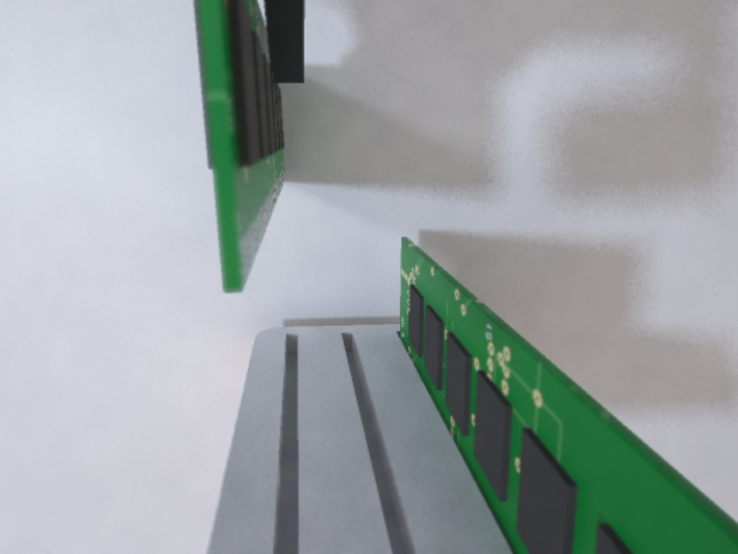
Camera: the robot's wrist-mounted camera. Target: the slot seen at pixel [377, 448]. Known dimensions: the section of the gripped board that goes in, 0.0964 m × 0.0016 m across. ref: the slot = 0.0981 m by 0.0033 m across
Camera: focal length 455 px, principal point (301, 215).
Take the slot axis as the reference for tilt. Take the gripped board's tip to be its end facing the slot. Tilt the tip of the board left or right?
Left
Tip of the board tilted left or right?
Right
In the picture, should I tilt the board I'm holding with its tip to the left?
Yes
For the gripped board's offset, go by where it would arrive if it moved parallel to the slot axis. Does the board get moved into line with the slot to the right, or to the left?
right
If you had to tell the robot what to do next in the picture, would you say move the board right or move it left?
I'd say move it right.
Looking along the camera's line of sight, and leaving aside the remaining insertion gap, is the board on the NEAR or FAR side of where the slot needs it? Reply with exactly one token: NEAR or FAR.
FAR
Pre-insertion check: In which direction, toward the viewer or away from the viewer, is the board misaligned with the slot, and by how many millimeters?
Away from the viewer, 12 mm
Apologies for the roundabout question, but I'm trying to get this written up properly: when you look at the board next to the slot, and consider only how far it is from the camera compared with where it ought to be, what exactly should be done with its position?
Move it closer to the camera
